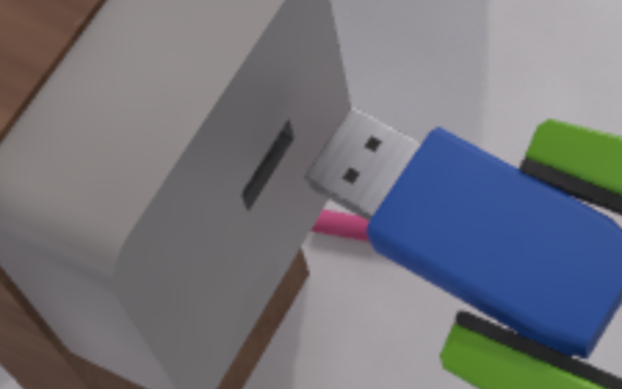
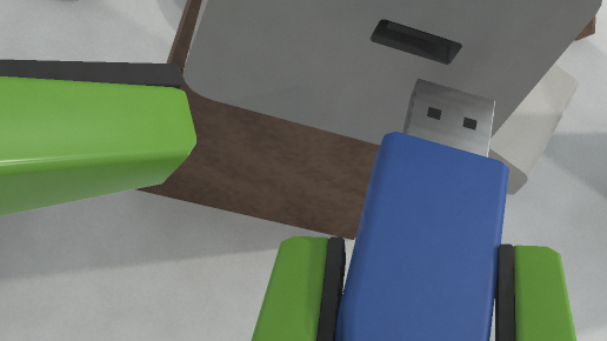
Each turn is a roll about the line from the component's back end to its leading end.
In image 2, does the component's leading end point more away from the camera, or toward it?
Away

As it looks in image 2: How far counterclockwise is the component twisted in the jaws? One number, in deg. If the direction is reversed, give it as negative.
-13

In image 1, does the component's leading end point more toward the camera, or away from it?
Away
